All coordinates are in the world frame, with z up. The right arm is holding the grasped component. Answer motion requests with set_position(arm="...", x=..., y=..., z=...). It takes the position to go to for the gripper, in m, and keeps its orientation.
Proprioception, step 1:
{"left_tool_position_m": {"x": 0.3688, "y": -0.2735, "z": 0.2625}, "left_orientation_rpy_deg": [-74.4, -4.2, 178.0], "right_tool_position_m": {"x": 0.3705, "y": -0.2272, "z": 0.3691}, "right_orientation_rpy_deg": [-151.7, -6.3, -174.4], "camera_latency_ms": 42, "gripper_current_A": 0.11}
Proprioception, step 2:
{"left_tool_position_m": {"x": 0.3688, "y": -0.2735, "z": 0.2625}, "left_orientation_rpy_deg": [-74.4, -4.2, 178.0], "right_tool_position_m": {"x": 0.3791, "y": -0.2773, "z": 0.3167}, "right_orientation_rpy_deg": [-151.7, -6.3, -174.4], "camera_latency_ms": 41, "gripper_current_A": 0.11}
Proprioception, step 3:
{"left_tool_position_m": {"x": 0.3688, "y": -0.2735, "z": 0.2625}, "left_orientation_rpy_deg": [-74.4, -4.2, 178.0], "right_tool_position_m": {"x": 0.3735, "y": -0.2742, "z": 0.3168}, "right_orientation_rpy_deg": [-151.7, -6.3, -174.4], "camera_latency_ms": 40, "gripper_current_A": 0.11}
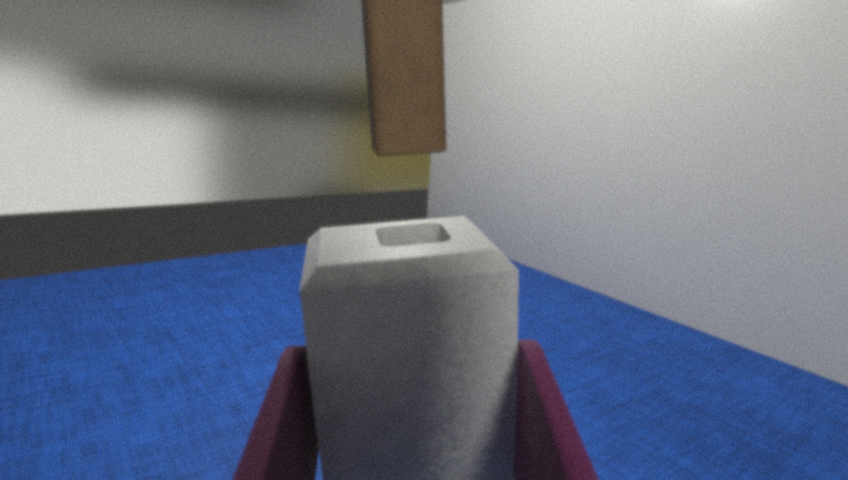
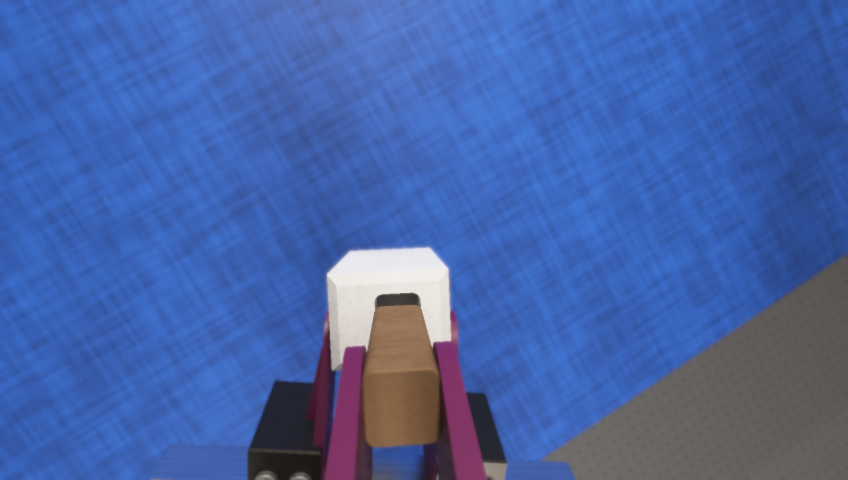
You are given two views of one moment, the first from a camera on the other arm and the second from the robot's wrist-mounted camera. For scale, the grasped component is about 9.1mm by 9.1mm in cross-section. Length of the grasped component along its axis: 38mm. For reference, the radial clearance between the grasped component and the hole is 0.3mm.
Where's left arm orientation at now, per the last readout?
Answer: [-74.4, -4.2, 178.0]

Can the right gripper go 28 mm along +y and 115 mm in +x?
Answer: set_position(arm="right", x=0.4885, y=-0.2462, z=0.3168)
